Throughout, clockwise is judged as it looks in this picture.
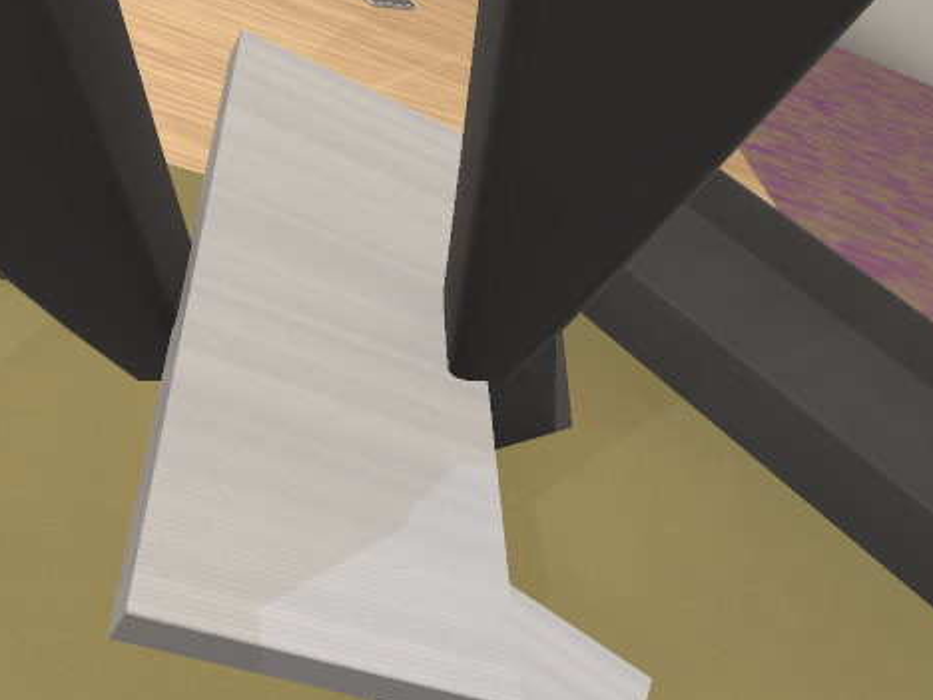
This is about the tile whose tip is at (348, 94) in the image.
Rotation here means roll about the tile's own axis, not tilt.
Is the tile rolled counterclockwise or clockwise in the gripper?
clockwise
